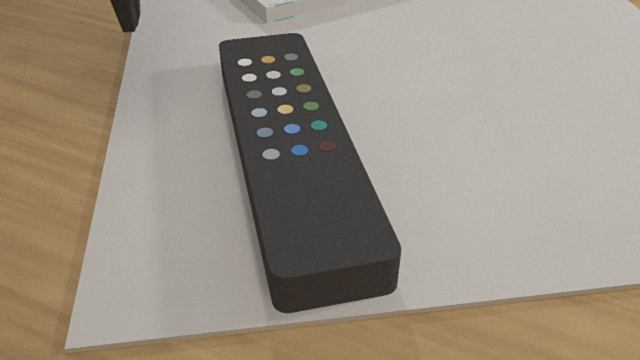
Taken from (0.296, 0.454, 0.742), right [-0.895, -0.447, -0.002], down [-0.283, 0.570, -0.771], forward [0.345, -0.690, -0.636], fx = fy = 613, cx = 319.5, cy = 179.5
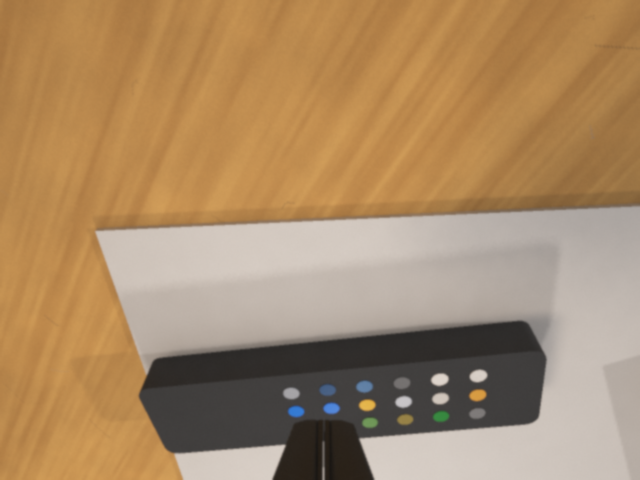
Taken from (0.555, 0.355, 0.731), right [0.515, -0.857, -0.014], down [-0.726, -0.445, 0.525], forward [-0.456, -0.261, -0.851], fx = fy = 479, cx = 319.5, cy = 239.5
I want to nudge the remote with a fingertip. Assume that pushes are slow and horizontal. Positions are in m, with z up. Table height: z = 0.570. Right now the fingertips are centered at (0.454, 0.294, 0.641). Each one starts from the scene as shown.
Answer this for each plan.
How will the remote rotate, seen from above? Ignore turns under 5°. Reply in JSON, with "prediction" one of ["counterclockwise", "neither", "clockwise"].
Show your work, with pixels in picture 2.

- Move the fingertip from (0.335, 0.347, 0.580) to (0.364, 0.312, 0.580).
Center of mass: (339, 390)
Path: (103, 414) to (194, 405)
The line of the push goes through the center of mass.
That leaves almost no lever to turn it.
Answer: {"prediction": "neither"}

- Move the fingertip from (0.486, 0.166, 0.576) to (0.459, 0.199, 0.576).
Center of mass: (339, 390)
Path: (609, 359) to (510, 368)
The line of the push goes through the center of mass.
That leaves almost no lever to turn it.
Answer: {"prediction": "neither"}

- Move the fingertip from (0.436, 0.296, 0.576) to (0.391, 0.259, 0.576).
Center of mass: (339, 390)
Path: (298, 314) to (319, 405)
Looking along the push, its line passes 0.012 m right of the center of mass.
Pushing on the right turns it counterclockwise.
Answer: {"prediction": "counterclockwise"}

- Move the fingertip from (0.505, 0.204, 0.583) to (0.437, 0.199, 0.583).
Center of mass: (339, 390)
Path: (590, 307) to (482, 408)
Looking along the push, its line passes 0.061 m left of the center of mass.
Pushing on the left turns it clockwise.
Answer: {"prediction": "clockwise"}

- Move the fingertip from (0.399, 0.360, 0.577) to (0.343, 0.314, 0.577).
Center of mass: (339, 390)
Path: (122, 311) to (176, 424)
Looking along the push, its line passes 0.084 m right of the center of mass.
Pushing on the right turns it counterclockwise.
Answer: {"prediction": "counterclockwise"}

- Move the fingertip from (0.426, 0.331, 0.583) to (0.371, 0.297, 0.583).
Center of mass: (339, 390)
Path: (210, 307) to (227, 414)
Looking along the push, its line passes 0.053 m right of the center of mass.
Pushing on the right turns it counterclockwise.
Answer: {"prediction": "counterclockwise"}
